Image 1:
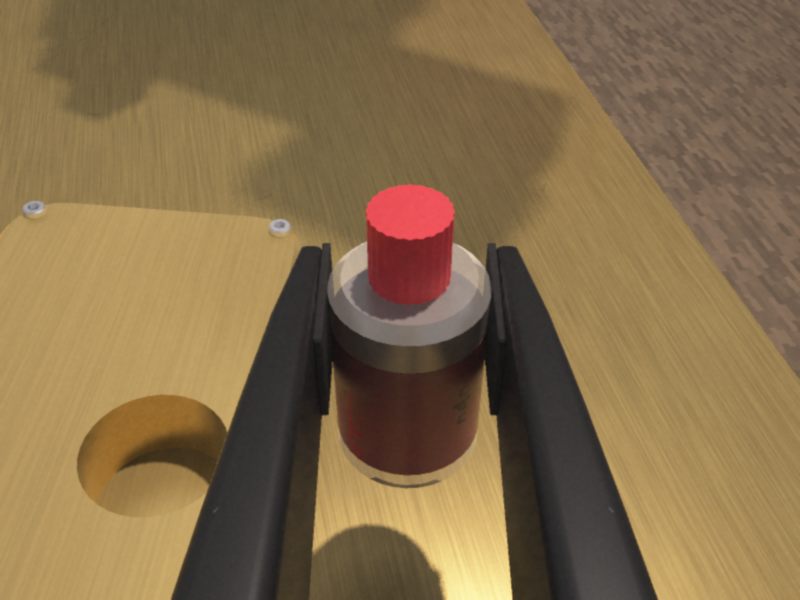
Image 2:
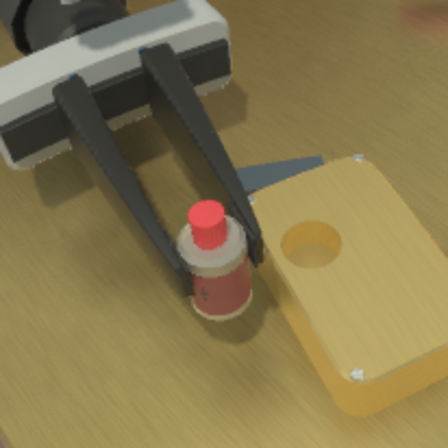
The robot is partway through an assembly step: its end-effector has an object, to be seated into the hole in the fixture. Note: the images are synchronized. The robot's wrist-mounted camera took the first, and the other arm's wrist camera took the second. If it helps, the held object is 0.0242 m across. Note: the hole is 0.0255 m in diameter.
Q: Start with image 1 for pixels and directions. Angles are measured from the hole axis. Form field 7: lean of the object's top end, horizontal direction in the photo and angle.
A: Left, 3°
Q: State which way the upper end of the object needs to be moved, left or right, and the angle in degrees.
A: Right, 3 degrees
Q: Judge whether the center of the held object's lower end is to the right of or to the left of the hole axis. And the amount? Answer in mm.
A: 44 mm right
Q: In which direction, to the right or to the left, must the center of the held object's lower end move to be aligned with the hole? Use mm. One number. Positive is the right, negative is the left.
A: -44
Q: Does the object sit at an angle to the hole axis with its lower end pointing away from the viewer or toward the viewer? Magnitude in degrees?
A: 1° toward
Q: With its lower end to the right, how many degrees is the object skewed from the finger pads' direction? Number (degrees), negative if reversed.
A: 0
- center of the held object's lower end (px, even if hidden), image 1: (407, 436)
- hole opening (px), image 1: (154, 452)
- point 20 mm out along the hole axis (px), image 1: (136, 376)
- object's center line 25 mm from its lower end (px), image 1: (408, 339)
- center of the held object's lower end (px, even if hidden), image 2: (222, 297)
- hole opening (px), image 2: (311, 243)
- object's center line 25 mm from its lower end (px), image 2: (214, 259)
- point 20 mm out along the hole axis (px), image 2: (309, 213)
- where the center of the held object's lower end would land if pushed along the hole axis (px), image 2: (222, 298)
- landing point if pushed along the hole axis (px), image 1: (407, 439)
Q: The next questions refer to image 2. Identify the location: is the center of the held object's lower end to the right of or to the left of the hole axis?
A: left
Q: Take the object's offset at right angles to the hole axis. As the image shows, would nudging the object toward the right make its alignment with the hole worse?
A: No
